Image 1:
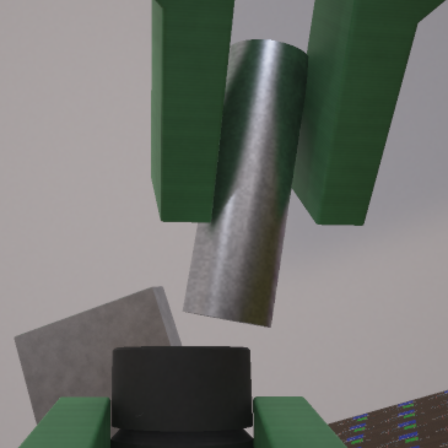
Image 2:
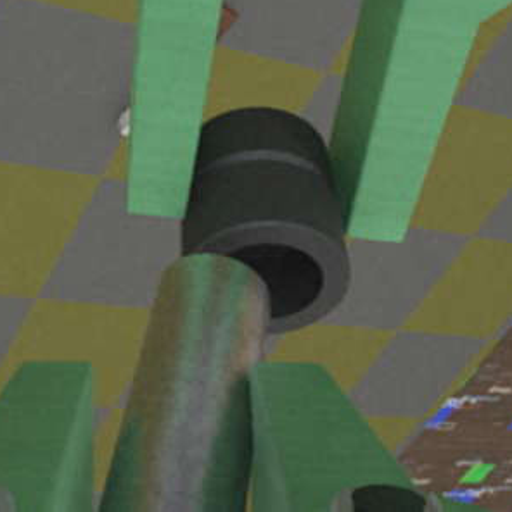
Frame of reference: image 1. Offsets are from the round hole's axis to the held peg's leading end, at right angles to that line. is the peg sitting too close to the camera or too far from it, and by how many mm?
too close to the camera, 1.0 mm

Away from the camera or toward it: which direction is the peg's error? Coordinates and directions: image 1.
Toward the camera.

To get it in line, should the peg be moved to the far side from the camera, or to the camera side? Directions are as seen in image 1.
To the far side from the camera, 1.0 mm.

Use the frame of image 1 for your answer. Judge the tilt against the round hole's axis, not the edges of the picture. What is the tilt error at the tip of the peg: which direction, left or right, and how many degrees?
Left, 11°

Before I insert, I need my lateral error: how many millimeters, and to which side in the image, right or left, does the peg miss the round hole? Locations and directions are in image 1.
7.1 mm, right

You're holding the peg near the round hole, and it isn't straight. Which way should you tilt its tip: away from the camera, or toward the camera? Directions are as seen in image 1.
toward

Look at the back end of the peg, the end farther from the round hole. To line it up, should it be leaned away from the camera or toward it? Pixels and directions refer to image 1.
Away
